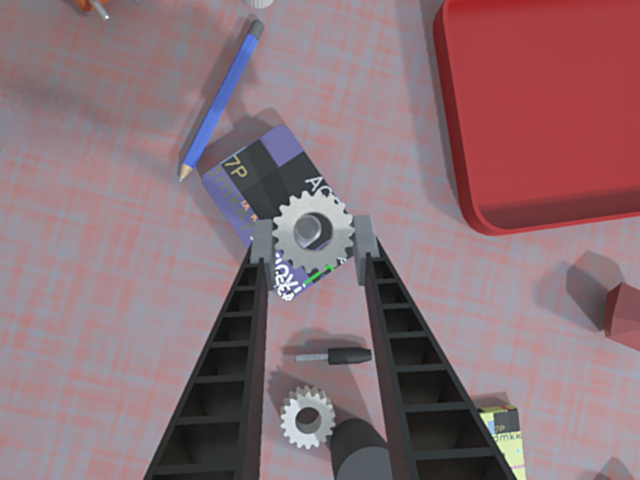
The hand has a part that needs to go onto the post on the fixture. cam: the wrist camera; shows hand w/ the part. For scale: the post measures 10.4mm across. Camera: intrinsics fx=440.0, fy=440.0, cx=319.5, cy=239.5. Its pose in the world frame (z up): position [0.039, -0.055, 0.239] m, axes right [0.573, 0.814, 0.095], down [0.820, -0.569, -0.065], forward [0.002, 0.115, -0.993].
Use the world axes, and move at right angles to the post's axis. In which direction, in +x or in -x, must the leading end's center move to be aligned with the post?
-x
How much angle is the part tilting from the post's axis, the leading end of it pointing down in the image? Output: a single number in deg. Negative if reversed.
-5
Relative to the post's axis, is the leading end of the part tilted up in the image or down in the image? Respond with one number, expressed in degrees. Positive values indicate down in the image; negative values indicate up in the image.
-5
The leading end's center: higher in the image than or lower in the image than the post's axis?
lower
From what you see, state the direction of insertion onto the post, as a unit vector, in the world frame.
[0.00, 0.00, -1.00]
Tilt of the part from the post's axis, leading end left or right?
right
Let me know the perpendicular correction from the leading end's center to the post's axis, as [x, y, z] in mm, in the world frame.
[-2.5, -0.2, 0.0]
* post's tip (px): (307, 228)
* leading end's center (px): (313, 231)
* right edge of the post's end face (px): (318, 228)
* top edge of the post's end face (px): (307, 217)
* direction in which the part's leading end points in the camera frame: [-0.01, -0.02, 1.00]
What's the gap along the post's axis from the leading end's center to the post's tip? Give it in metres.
Hard to tell from nearly end-on: roughly 0.0000 to 0.0130 m. A side view would settle it.
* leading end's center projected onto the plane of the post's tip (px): (312, 233)
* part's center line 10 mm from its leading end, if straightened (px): (315, 229)
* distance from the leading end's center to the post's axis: 0.0025 m
